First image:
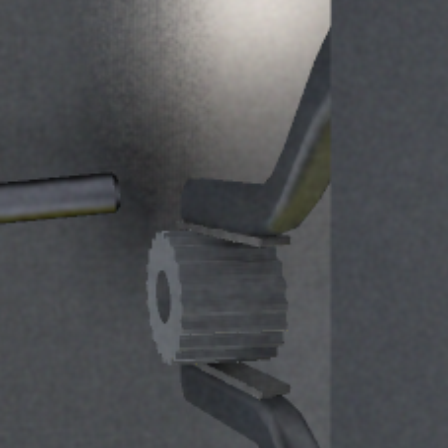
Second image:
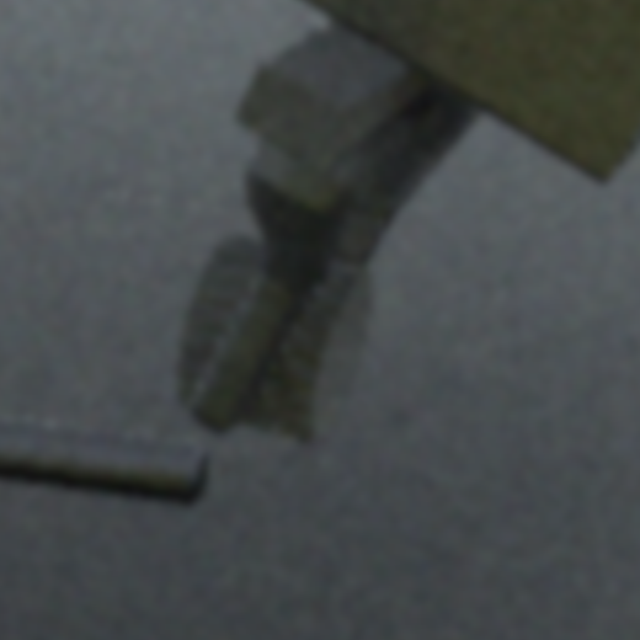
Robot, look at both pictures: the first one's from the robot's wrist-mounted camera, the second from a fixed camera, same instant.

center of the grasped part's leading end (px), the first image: (163,296)
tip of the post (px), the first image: (118,191)
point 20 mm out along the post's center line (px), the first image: (230,181)
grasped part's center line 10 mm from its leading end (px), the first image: (229,294)
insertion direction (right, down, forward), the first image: [-1.00, 0.10, -0.01]
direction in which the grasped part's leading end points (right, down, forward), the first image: [-0.99, 0.00, -0.14]
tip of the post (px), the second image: (202,475)
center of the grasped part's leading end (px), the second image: (210,319)
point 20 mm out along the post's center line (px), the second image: (378,498)
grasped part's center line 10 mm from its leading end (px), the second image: (300,346)
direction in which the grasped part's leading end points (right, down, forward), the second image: [-0.94, -0.28, 0.17]
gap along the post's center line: 3.2 mm
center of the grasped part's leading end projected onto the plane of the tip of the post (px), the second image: (180,316)
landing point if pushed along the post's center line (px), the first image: (141,298)

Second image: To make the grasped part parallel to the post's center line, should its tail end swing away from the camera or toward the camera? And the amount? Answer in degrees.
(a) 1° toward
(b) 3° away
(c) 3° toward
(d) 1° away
b

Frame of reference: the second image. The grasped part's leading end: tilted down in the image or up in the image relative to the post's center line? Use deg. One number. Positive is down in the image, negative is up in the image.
-9

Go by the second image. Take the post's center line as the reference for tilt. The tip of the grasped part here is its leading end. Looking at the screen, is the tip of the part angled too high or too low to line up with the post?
Too high

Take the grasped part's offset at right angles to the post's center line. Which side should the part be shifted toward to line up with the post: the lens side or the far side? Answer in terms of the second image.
the far side

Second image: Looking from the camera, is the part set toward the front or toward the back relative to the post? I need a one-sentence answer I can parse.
It is set toward the front.
